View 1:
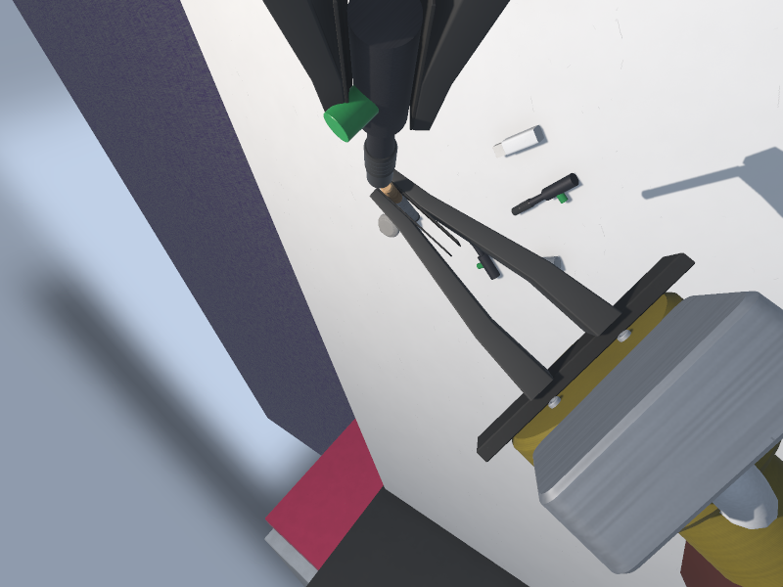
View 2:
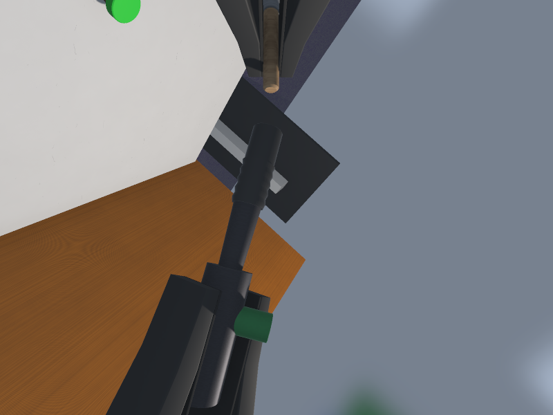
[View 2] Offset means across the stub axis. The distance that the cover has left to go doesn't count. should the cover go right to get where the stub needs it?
yes

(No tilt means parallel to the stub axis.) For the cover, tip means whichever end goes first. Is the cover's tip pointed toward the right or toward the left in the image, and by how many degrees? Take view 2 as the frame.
Toward the right, 14°

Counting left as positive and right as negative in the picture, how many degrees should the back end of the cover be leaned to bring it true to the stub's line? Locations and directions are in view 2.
-14°

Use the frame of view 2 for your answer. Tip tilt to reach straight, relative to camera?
3° toward the camera.

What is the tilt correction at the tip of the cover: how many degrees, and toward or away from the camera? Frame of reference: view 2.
3° toward the camera

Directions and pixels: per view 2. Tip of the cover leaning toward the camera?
No

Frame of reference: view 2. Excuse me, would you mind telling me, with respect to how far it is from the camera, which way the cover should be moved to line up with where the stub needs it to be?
Nearer the camera

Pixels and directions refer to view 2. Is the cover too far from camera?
Yes
